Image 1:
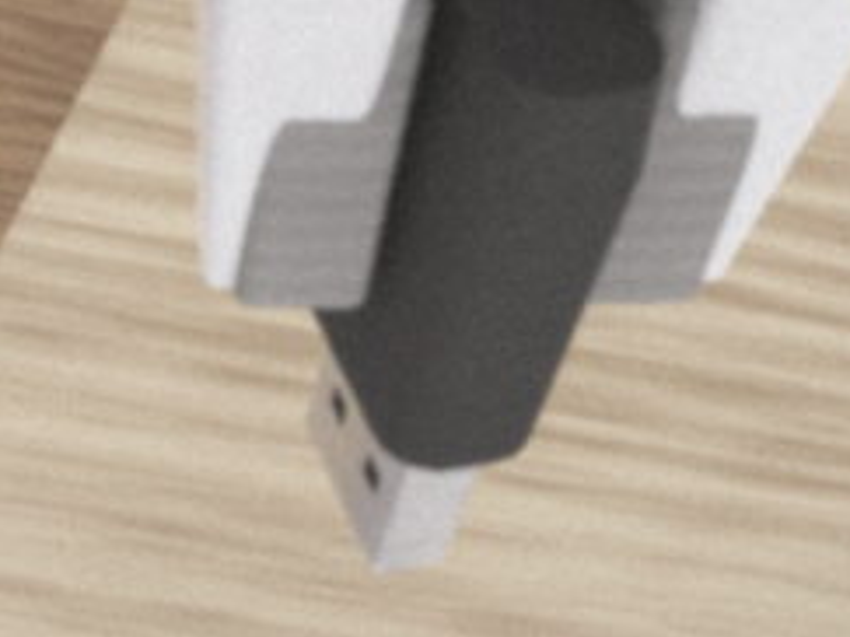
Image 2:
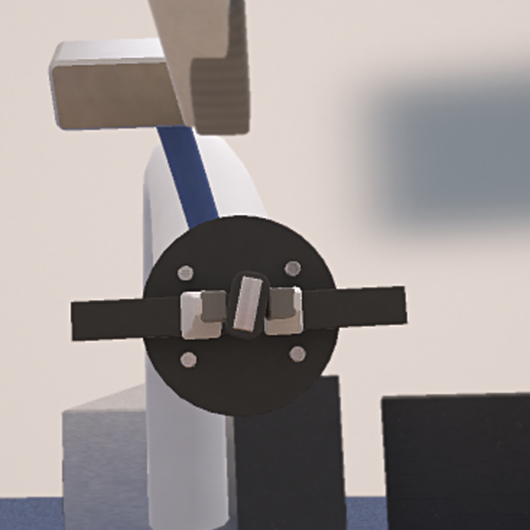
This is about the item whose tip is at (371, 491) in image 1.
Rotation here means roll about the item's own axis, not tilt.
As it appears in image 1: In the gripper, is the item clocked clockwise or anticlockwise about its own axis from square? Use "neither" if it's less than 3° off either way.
Anticlockwise
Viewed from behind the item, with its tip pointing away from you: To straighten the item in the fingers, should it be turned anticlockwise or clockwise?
Clockwise
